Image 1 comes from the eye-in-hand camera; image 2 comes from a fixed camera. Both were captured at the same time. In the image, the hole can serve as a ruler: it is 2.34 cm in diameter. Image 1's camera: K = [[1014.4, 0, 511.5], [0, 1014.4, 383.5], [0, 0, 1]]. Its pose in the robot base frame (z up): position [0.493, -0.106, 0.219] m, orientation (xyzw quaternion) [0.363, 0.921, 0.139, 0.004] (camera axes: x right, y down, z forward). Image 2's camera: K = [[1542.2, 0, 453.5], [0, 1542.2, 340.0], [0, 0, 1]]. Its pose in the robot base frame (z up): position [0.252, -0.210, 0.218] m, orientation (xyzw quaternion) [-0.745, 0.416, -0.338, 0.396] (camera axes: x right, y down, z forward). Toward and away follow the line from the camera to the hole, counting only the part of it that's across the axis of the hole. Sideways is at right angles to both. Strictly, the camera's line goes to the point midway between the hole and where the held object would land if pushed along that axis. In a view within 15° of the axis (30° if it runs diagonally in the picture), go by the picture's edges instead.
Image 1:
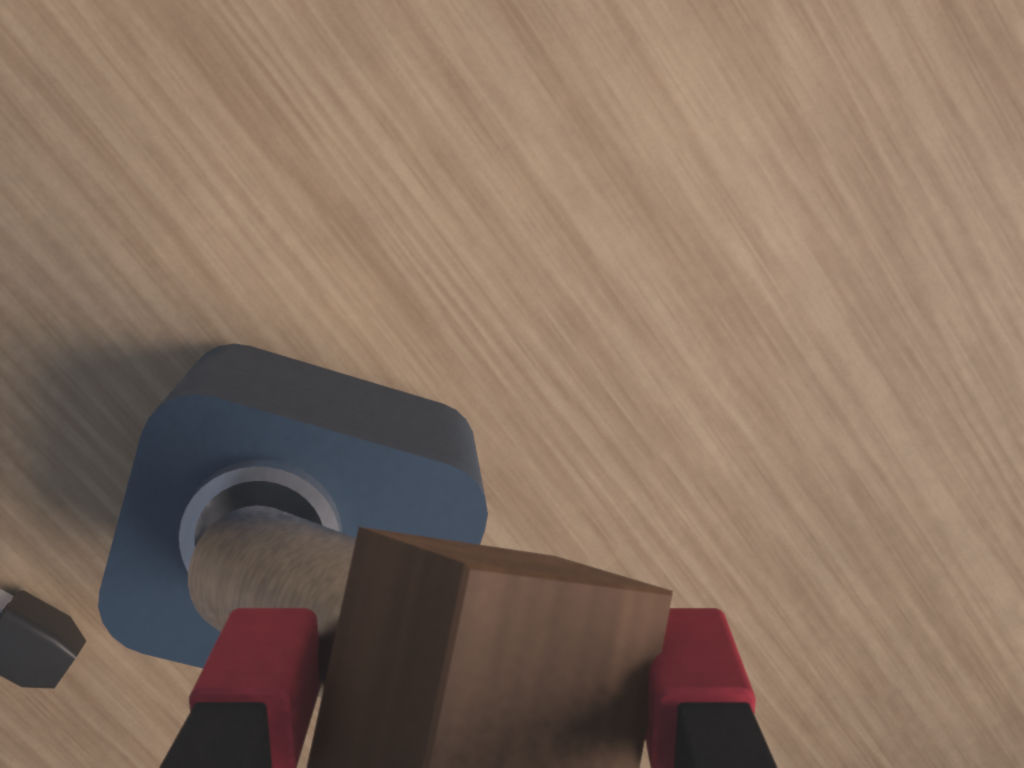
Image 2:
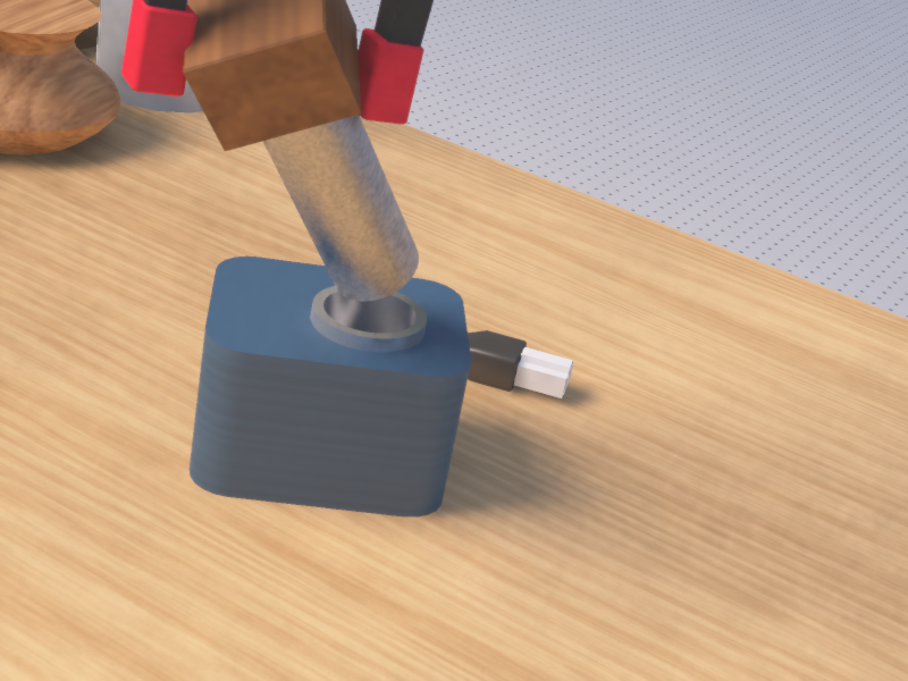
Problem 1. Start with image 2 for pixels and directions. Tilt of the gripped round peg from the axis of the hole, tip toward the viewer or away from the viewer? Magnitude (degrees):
away, 23°
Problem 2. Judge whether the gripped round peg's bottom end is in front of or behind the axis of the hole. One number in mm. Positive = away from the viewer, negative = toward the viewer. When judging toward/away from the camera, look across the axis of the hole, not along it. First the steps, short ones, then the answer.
Image 2: tip at (376, 267), hole at (370, 310)
Image 1: tip at (251, 569), hole at (260, 541)
Let g be the gap along the axis, d the offset away from image 2's camera, and s the offset to the right in image 2
s ≈ -0.3 mm
In image 2 it looks 10.7 mm out along the axis: 0.89 g + 0.45 d = 10.7
In image 1 it looks 5.0 mm out along the axis: 0.42 g + 0.91 d - 0.04 s = 5.0
Solving: g = 12.1 mm, d = -0.1 mm
Answer: -0.1
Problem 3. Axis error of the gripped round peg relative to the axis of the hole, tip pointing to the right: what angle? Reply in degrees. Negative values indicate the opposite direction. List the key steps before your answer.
Tip at (376, 267)
50 mm back along its center line: (305, 116)
If it were straight, that would be at (408, 73)
The difference has a component of 93.0 px to the left
At about 4.44 px/mm, that's 93.0 / 4.44 = 20.9 mm
Its tail end leans asin(20.9 / 50) = 25° that way, so its tip points to the right
Answer: 25
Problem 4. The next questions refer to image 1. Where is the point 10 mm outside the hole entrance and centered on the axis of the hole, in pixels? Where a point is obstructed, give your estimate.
(251, 564)
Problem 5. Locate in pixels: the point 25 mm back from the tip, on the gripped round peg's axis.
(317, 603)
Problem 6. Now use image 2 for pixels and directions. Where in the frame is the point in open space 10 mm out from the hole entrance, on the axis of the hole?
(376, 274)
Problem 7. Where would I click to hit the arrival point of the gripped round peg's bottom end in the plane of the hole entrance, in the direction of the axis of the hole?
(368, 310)
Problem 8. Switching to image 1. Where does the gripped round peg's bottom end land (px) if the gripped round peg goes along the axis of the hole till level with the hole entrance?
(261, 541)
